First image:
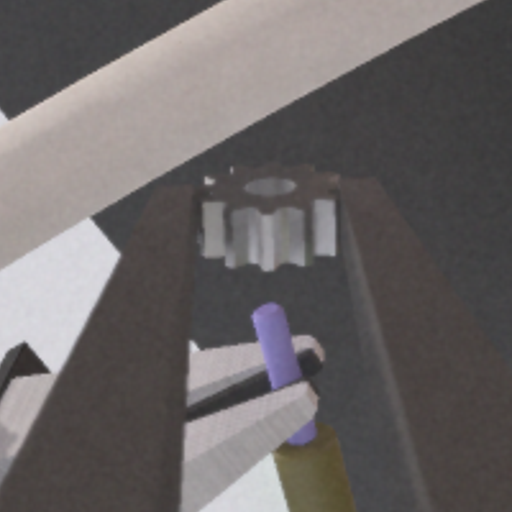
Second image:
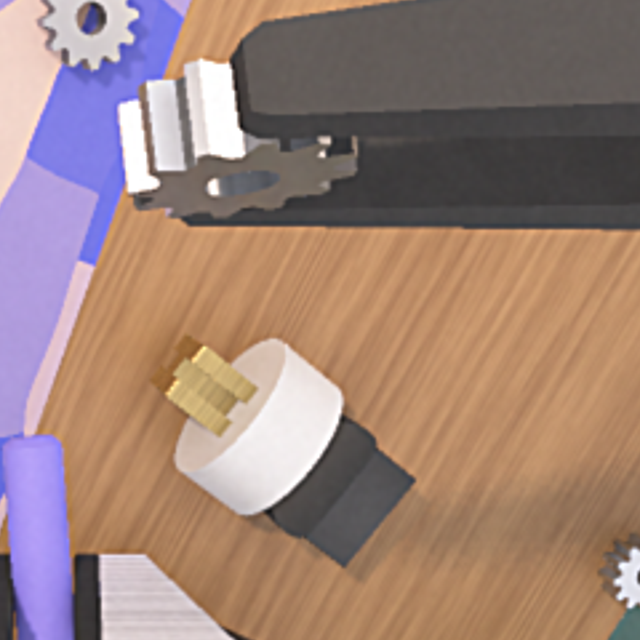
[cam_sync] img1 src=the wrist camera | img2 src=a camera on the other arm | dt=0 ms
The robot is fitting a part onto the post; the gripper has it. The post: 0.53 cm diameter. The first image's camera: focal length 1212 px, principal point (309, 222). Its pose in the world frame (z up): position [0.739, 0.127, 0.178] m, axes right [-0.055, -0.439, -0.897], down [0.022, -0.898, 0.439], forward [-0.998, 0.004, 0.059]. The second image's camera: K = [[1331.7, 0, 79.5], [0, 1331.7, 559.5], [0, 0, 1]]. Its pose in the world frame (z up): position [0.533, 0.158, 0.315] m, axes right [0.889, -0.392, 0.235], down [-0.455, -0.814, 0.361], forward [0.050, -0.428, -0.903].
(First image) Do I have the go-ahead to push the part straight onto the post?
Not yet. Tilt the part's back end 12 degrees left, pivoting on its leading end. Move the part 3.5 mm left and 22.5 mm away from the camera. Then slide it straight on.
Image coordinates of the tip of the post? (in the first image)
(267, 309)
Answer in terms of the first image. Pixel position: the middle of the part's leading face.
(272, 240)
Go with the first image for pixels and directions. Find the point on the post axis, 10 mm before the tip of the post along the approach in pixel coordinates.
(252, 255)
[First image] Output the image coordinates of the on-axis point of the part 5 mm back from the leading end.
(270, 207)
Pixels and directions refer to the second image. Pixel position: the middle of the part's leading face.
(242, 183)
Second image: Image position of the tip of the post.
(31, 437)
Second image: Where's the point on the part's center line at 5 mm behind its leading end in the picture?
(236, 130)
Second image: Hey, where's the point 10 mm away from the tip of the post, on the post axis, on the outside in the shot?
(22, 323)
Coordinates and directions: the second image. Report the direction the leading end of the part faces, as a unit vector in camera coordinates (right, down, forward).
[0.12, 0.99, -0.03]
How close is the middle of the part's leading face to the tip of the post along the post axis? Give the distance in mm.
21.2 mm
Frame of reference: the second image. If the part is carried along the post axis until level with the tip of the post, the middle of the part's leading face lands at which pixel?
(253, 413)
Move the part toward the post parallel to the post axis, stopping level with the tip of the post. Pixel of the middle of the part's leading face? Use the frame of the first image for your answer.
(306, 367)
